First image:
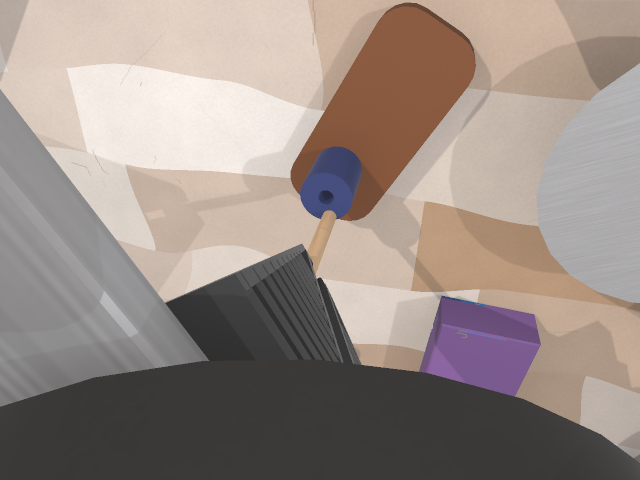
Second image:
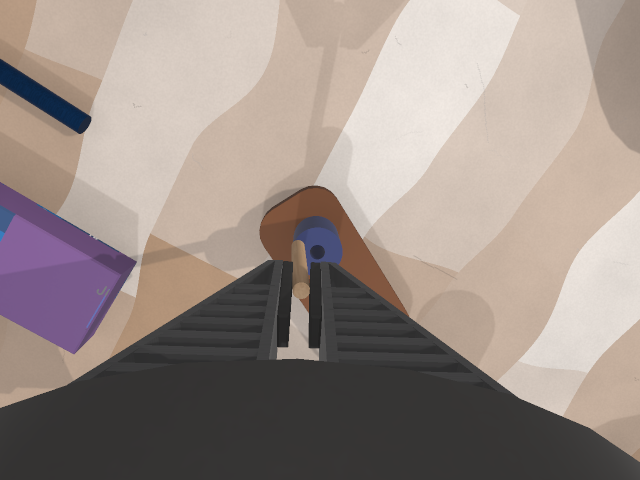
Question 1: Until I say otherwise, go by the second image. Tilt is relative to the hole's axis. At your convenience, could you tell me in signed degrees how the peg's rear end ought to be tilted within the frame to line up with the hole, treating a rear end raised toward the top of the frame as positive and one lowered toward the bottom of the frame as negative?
+2°
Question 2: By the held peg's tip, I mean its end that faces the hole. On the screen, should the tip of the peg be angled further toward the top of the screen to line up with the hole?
No
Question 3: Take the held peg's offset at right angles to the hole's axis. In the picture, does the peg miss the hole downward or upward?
It misses upward in the picture.
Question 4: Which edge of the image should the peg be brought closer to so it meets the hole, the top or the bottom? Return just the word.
bottom
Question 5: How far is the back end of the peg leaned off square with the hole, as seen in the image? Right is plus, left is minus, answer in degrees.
2°
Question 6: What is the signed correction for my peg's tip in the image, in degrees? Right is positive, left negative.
2°
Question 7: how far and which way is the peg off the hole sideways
6.1 mm left
